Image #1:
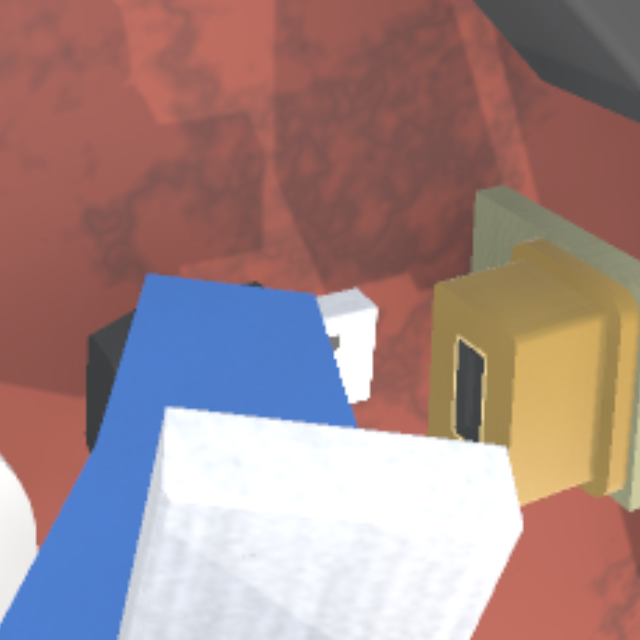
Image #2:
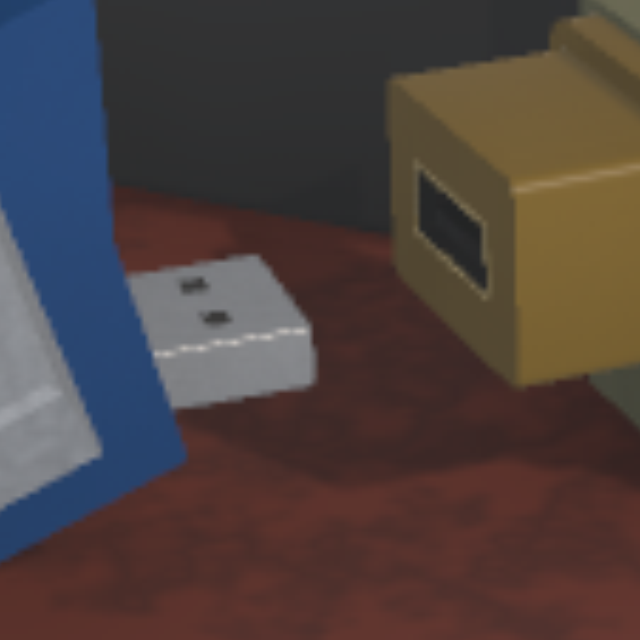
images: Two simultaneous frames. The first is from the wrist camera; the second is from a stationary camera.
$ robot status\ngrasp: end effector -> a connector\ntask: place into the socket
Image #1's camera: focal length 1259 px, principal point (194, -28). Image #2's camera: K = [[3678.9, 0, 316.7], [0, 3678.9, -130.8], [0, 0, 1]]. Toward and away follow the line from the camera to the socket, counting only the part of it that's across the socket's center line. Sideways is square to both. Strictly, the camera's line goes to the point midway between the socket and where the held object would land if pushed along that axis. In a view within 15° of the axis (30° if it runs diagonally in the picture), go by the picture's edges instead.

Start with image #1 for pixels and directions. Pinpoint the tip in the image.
(363, 342)

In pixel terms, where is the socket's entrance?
(469, 395)

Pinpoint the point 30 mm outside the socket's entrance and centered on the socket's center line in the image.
(236, 469)

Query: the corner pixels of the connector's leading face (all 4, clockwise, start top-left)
(357, 286), (379, 306), (370, 399), (349, 377)

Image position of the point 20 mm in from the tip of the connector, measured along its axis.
(207, 381)

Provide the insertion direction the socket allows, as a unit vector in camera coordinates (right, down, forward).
[0.90, -0.12, 0.42]

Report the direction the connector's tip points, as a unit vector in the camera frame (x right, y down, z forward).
[0.90, -0.08, 0.43]

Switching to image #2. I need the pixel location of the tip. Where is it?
(286, 318)

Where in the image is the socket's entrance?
(450, 229)

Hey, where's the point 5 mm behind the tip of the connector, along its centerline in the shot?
(215, 330)

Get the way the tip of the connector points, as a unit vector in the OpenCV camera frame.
[0.95, -0.13, 0.29]

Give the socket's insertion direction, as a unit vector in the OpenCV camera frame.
[0.94, -0.14, 0.32]

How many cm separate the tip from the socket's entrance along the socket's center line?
0.99 cm

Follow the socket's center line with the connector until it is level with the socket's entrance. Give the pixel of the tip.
(422, 292)

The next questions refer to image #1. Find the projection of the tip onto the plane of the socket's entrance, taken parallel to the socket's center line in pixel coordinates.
(434, 322)

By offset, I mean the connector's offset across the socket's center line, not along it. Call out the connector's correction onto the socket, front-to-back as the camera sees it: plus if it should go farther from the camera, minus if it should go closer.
-2.0 mm

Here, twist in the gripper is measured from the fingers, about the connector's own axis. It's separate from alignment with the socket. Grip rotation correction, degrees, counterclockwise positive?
-18°

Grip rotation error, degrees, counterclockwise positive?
+18°

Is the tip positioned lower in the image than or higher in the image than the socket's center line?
Higher

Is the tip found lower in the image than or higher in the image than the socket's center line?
Higher

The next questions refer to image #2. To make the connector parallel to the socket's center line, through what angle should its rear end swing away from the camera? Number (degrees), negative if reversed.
-2

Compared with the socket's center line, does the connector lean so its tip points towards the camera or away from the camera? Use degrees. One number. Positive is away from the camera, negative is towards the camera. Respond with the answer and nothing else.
-2
